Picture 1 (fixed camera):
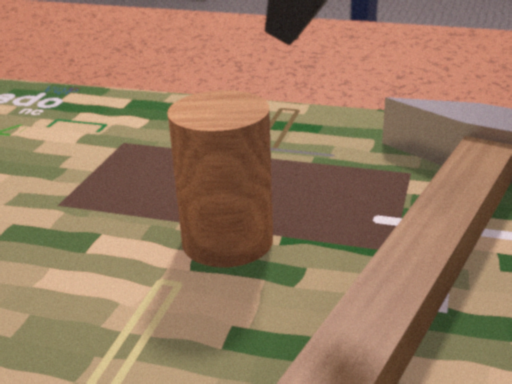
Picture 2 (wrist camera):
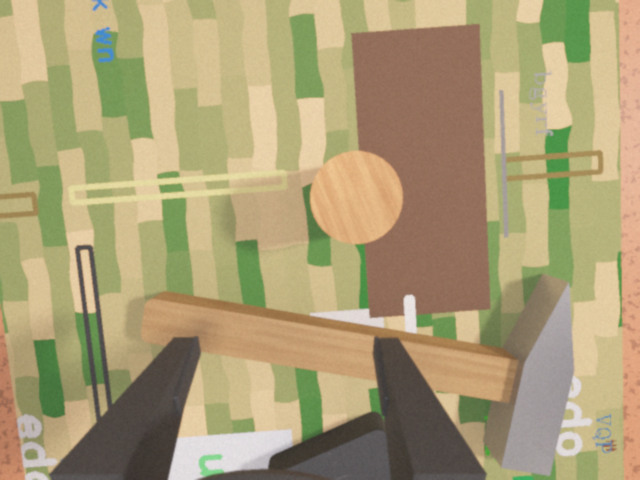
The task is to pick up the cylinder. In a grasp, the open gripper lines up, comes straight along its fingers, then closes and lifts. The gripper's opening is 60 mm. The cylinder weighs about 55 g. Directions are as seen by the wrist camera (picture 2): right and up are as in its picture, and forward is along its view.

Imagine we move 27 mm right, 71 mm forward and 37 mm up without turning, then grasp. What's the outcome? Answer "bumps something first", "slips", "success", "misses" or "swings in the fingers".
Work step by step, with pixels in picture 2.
Open fingertips: (292, 237) and (410, 237)
Their height above the table: 45 mm
Way in: clear.
The fingers overlap it by 11 mm from their tips.
They meet a corner or a slope.
That's too steep for friction to hold.
Answer: slips

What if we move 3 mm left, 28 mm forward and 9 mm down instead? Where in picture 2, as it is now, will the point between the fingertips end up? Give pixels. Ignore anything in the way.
(284, 349)

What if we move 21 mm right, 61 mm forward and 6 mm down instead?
(340, 327)
